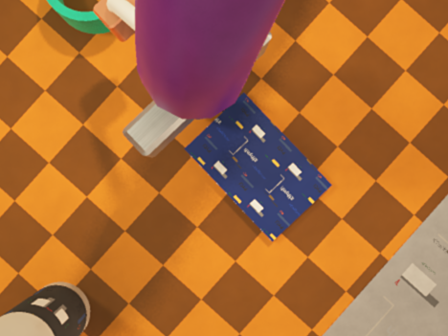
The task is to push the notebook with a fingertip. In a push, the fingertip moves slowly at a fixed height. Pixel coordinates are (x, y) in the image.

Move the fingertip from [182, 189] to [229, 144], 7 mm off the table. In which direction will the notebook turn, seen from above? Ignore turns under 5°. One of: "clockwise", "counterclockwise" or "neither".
clockwise
